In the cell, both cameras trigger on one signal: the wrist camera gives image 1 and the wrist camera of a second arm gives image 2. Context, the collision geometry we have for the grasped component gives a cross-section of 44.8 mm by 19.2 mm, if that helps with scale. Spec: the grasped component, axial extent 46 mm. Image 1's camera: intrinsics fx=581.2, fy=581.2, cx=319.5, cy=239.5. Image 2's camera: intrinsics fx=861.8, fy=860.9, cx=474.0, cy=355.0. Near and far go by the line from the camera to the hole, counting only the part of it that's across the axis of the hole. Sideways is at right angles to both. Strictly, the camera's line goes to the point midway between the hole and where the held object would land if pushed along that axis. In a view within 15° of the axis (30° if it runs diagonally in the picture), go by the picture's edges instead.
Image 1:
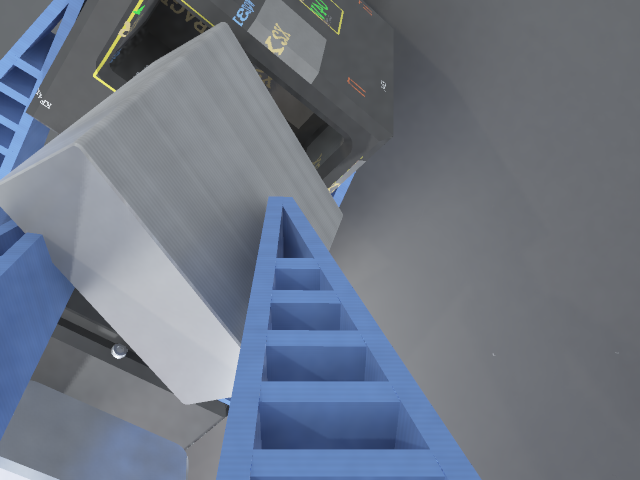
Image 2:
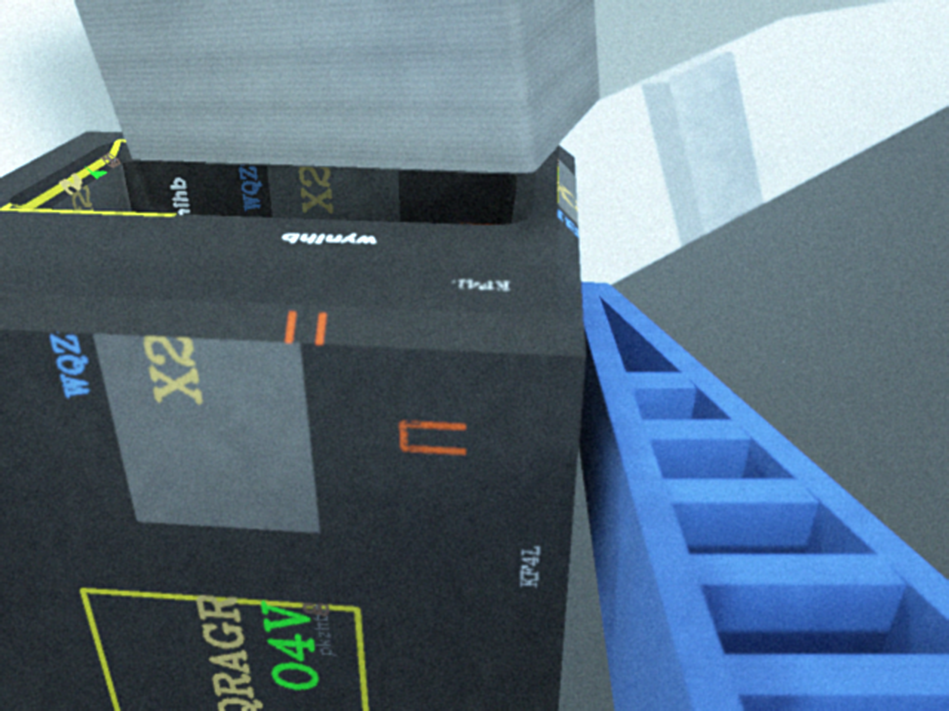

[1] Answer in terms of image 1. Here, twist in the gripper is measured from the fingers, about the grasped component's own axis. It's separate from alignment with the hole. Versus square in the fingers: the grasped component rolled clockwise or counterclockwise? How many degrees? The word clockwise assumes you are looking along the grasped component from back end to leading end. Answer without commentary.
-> counterclockwise, 31 degrees
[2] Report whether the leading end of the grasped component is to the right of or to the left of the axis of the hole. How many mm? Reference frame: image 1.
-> right, 7.2 mm
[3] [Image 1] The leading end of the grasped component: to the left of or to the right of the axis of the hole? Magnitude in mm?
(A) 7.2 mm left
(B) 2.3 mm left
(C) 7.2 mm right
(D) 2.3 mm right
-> C
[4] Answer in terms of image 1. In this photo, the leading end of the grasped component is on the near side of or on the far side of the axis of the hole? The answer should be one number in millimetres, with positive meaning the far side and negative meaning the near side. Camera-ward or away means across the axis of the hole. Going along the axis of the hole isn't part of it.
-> 2.1
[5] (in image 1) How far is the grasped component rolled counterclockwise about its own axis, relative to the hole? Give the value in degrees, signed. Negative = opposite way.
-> -19
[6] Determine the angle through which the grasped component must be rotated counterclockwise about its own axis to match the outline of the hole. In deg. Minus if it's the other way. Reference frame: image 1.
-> 19
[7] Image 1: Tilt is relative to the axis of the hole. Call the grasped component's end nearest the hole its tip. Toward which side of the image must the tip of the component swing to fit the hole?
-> Left
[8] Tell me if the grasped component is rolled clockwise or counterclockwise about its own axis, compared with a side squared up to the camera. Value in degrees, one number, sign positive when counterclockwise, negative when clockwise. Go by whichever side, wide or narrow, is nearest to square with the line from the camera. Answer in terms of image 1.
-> -25
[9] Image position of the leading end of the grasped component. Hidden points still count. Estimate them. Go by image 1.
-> [251, 143]
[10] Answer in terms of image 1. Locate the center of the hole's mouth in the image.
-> [227, 108]
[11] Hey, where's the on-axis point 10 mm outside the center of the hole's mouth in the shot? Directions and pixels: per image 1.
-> [215, 132]
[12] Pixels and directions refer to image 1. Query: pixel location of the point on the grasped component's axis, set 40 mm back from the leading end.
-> [159, 269]
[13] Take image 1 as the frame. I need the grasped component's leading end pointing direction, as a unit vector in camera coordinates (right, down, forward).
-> [0.26, -0.60, 0.76]
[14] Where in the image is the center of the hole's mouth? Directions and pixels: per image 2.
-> [292, 176]
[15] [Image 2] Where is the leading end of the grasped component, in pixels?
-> [359, 131]
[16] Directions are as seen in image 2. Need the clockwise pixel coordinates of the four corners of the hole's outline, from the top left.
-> [24, 201], [121, 143], [519, 155], [509, 218]
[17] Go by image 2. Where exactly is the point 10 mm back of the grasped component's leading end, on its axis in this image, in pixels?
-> [337, 28]
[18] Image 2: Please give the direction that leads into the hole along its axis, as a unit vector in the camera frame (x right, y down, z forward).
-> [0.00, 0.88, 0.48]
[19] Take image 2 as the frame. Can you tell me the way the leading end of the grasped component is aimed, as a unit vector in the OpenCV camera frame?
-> [0.14, 0.83, 0.54]
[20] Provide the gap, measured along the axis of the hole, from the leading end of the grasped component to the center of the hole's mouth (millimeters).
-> 5.0 mm
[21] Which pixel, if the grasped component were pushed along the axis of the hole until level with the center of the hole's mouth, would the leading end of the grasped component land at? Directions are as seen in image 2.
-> [362, 179]
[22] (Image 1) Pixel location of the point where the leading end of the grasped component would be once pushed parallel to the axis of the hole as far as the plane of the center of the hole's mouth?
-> [256, 131]
